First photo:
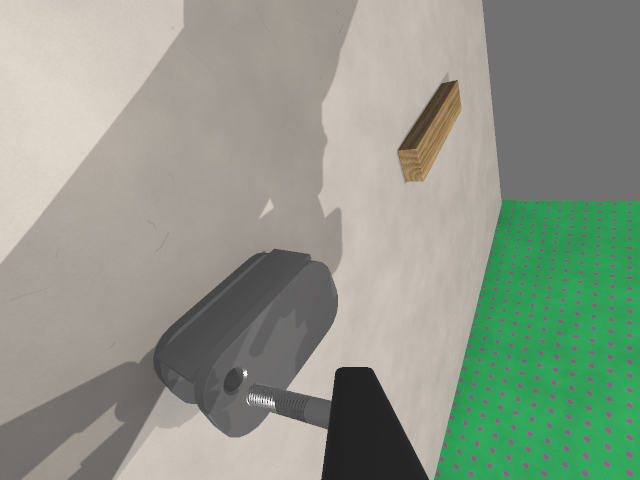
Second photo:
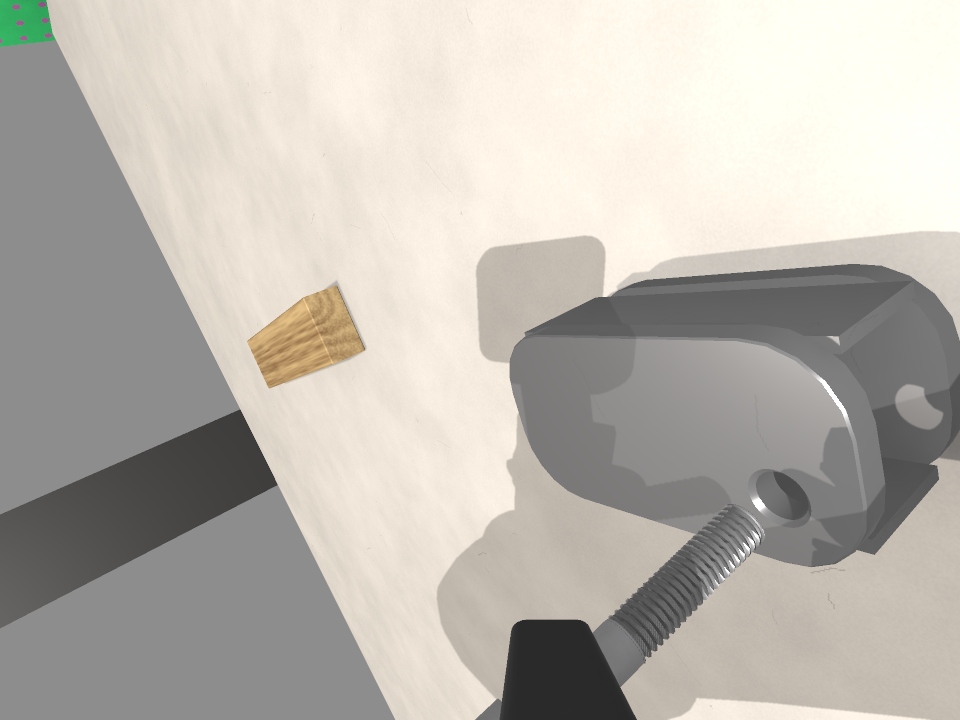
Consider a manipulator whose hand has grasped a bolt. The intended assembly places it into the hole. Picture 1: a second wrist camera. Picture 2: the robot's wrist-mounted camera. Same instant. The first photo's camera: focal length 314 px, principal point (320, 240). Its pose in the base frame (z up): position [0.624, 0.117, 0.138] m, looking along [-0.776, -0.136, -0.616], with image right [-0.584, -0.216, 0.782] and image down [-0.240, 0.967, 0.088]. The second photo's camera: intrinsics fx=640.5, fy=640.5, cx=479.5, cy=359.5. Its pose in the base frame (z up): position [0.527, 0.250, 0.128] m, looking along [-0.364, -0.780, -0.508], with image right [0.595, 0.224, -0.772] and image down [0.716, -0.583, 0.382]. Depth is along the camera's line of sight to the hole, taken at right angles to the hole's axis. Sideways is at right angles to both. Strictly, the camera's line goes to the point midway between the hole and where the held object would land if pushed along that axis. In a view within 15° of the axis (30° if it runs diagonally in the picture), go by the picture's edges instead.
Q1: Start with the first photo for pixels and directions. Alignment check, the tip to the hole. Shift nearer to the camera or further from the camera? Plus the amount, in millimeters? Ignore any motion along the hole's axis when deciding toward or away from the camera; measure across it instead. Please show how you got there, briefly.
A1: The first photo: tip at (254, 394), hole at (235, 380)
The second photo: tip at (744, 522), hole at (778, 498)
Let g be the gap along the axis, d the offset away from the first photo's camera, and s the offset downward in the first photo
s ≈ 1.0 mm
In the first photo it looks 8.6 mm out along the axis: 0.72 g + 0.7 d = 8.6
In the second photo it looks 6.5 mm out along the axis: 0.72 g - 0.36 d - 0.6 s = 6.5
Solving: g = 10.6 mm, d = 1.4 mm
=> 1.4 mm nearer

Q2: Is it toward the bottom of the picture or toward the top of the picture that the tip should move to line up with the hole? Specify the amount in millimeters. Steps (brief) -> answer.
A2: Tip at (254, 394), hole at (235, 380)
Gap along the axis ≈ 10.6 mm
Pushed straight in, it lands at (236, 383)
Its miss has a component of 2.8 px toward the bottom of the picture
Scale that way ≈ 2.87 px/mm
Offset = 2.8 / 2.87 = 1.0 mm
=> 1.0 mm up

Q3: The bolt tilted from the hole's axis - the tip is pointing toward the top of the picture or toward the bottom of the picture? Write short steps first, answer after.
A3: Tip at (254, 394)
30 mm back along its center line: (316, 411)
If it were straight, that would be at (316, 431)
The difference has a component of 17.6 px toward the top of the picture
At about 3.58 px/mm, that's 17.6 / 3.58 = 4.9 mm
Its back end leans asin(4.9 / 30) = 9° that way, so its tip points toward the bottom of the picture
=> down
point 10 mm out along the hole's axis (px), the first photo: (252, 390)
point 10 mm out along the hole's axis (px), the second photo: (746, 528)
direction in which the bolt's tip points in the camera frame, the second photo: [0.77, -0.53, 0.35]
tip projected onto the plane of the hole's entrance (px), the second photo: (779, 490)

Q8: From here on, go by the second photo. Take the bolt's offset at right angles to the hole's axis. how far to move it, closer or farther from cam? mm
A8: farther, 1.6 mm

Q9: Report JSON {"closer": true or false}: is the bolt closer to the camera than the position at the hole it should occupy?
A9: {"closer": true}

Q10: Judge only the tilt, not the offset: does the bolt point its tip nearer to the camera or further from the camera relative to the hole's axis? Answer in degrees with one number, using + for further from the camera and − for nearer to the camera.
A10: -12

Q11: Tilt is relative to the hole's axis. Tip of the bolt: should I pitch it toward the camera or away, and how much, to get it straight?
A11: Away, 12°
